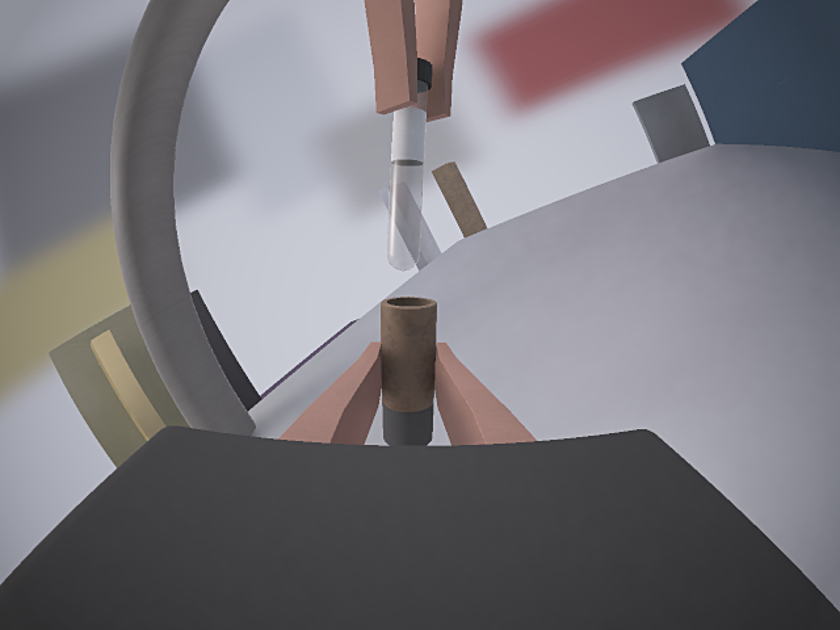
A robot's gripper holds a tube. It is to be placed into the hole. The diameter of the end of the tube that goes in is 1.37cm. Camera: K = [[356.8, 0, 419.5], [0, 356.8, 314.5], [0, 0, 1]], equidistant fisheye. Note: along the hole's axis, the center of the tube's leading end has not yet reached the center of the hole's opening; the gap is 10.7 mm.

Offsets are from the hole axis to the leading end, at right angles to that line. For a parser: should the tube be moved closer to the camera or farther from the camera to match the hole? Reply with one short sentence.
It should be moved closer to the camera.
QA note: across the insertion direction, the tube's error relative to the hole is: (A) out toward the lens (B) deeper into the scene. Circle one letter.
B
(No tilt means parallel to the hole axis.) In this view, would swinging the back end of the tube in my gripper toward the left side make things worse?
No
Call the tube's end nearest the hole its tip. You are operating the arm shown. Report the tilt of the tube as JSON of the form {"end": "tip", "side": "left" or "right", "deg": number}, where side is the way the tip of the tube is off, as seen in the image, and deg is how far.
{"end": "tip", "side": "left", "deg": 2}
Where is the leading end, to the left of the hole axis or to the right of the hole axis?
Left
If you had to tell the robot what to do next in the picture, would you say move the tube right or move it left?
I'd say move it right.
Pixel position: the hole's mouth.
x=408, y=301
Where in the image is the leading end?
x=402, y=270
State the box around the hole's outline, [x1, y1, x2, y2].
[386, 297, 431, 306]
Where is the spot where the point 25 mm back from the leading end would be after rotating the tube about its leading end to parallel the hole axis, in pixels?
x=403, y=210
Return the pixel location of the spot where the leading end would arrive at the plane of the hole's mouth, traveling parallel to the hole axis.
x=402, y=295
